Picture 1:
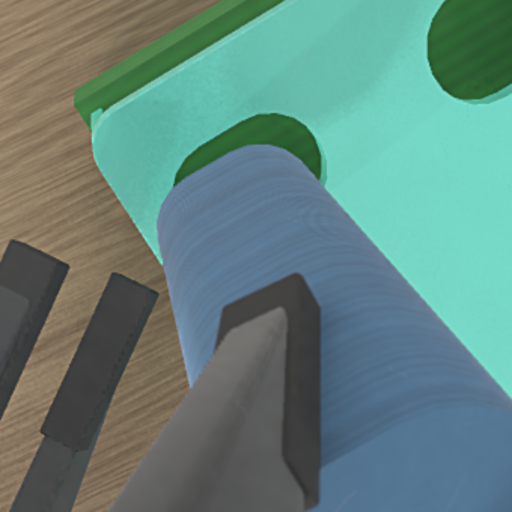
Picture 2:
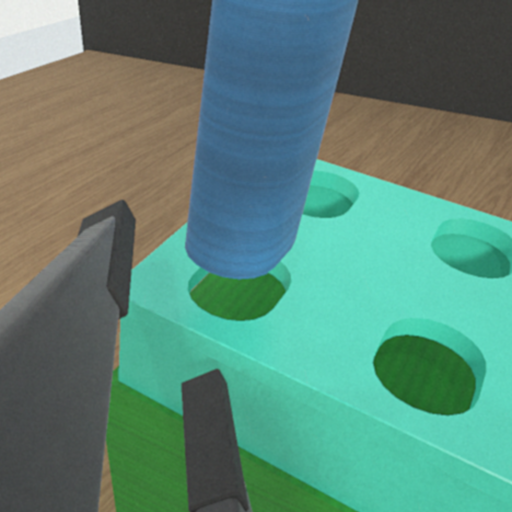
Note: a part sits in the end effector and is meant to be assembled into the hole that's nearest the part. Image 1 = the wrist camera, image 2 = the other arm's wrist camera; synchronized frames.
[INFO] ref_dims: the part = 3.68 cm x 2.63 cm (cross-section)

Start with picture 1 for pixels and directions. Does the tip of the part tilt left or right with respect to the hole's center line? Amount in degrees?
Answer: 0°
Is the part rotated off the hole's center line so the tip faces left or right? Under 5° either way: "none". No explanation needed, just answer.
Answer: none
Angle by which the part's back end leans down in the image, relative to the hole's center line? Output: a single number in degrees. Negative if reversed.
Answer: 0
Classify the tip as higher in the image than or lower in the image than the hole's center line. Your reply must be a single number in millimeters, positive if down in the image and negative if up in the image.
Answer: 2.8
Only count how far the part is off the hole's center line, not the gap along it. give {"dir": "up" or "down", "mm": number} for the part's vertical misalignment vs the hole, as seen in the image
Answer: {"dir": "down", "mm": 2.8}
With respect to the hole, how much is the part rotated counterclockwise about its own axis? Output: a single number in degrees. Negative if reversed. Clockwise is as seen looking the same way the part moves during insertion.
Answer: -1
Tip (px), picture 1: (238, 216)
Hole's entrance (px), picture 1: (250, 184)
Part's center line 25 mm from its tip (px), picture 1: (253, 247)
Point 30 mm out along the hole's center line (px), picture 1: (269, 215)
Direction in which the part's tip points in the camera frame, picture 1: [-0.19, -0.38, 0.90]
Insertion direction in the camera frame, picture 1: [-0.19, -0.38, 0.90]
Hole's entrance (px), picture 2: (240, 281)
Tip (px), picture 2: (241, 240)
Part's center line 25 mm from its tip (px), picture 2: (256, 159)
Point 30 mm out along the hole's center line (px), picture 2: (257, 197)
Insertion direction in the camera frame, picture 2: [-0.06, 0.76, 0.64]
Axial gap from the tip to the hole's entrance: 18.8 mm
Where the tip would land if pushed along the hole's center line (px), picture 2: (231, 291)
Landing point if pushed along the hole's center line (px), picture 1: (228, 197)
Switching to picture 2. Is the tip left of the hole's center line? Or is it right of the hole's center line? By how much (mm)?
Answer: 2.1 mm left
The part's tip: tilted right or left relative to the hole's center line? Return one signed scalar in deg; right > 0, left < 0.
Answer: 0
